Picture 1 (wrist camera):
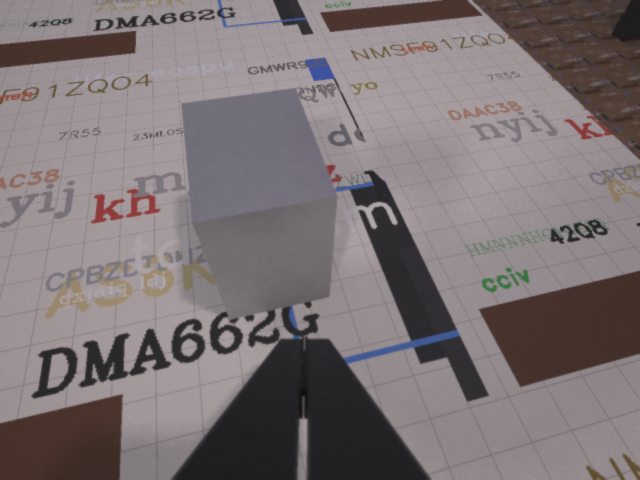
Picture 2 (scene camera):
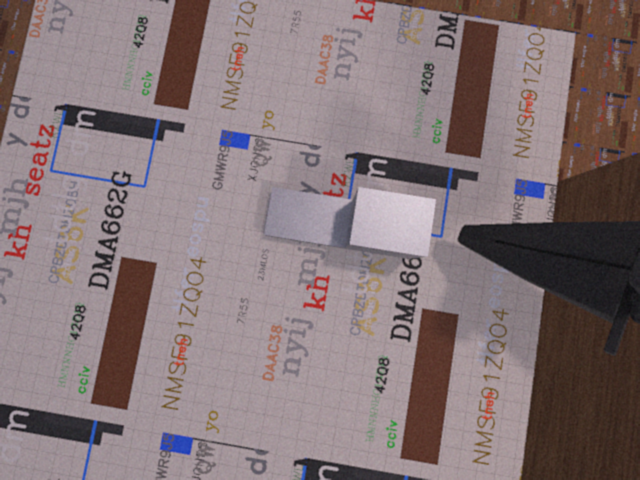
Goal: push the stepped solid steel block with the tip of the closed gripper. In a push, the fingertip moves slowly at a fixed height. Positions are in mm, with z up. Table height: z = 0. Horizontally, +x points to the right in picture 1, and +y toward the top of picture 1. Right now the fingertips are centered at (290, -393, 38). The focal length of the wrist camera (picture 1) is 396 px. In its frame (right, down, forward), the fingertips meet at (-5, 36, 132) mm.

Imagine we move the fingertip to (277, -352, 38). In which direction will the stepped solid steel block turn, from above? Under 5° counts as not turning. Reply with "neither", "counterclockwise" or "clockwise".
neither

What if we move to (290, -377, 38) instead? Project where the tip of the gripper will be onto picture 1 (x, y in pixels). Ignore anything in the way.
(305, 304)

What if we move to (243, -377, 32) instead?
(179, 311)

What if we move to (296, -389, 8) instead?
(321, 367)

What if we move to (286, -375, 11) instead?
(296, 331)

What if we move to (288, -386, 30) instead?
(299, 338)

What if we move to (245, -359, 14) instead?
(202, 292)

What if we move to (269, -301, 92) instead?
(252, 45)
